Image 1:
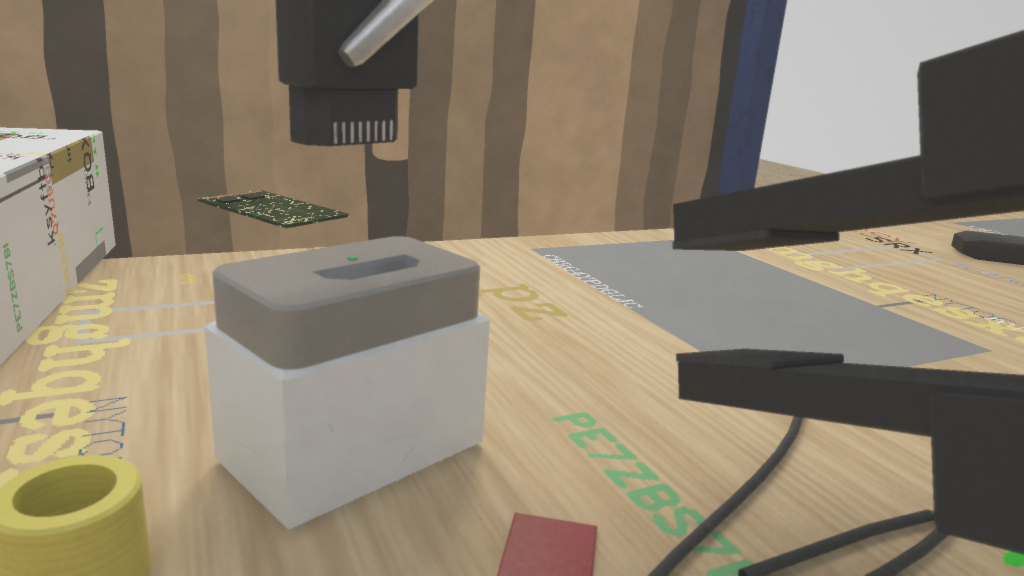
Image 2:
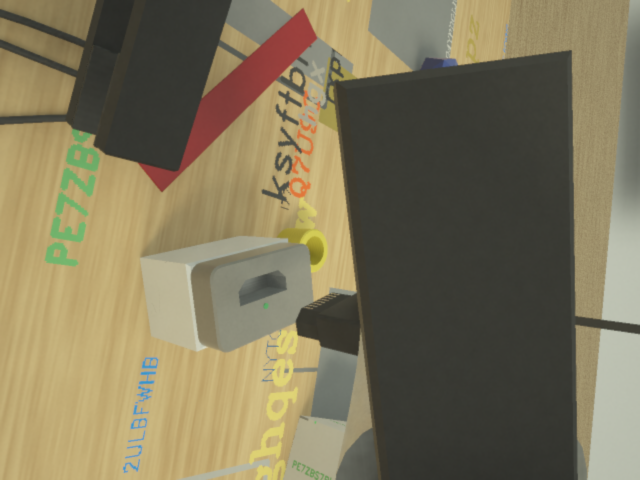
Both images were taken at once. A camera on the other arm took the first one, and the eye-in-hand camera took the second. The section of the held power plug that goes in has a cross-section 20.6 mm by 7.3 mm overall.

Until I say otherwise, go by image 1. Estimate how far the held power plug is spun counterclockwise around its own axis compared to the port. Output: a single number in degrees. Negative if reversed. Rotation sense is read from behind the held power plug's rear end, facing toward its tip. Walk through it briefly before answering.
Across its tip, its midline runs from (302, 144) to (395, 139)
Matched to the port, that would run from (300, 144) to (397, 139)
So it's rolled about 4° counterclockwise
Final answer: 4
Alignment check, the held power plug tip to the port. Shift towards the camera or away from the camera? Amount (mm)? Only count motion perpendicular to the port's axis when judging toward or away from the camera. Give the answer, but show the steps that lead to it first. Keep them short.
Image 1: tip at (351, 141), port at (372, 267)
Image 2: tip at (318, 311), port at (263, 286)
Let g be the gap along the axis, d the offset away from image 1's camera, and s the offset to the right in image 1
s ≈ -3.8 mm
In image 1 it looks 22.9 mm out along the axis: 0.95 g + 0.3 d = 22.9
In image 2 it looks 4.8 mm across the axis (down is positive): 0.97 d - 0.22 s = 4.8
Solving: g = 22.8 mm, d = 4.1 mm
Final answer: towards, 4.1 mm
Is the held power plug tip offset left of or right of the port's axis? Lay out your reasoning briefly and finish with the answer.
Tip at (351, 141), port at (372, 267)
Gap along the axis ≈ 22.7 mm
Pushed straight in, it lands at (352, 261)
Its miss has a component of 20.4 px left
Scale that way ≈ 5.37 px/mm
Offset = 20.4 / 5.37 = 3.8 mm
Final answer: left
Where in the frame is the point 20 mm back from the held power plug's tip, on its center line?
(350, 25)
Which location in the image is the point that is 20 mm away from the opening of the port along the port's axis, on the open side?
(373, 161)
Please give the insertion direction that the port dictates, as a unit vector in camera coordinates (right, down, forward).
[-0.06, 0.95, 0.32]
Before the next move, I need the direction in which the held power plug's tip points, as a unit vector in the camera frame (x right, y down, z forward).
[-0.06, 0.95, 0.32]
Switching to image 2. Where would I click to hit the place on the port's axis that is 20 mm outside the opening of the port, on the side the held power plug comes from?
(307, 293)
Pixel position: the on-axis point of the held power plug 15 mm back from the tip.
(357, 318)
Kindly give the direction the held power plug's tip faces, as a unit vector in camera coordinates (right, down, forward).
[-0.75, -0.05, 0.65]
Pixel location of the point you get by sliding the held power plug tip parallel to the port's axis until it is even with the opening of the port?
(267, 301)
